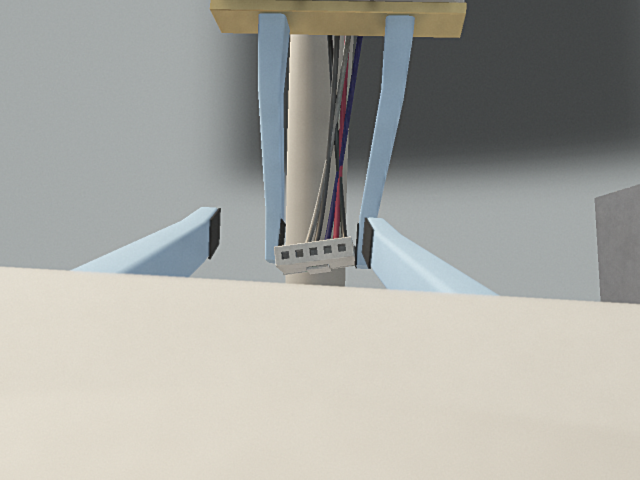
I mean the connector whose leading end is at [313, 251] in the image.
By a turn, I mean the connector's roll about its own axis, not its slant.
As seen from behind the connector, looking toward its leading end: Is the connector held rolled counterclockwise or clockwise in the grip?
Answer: Clockwise
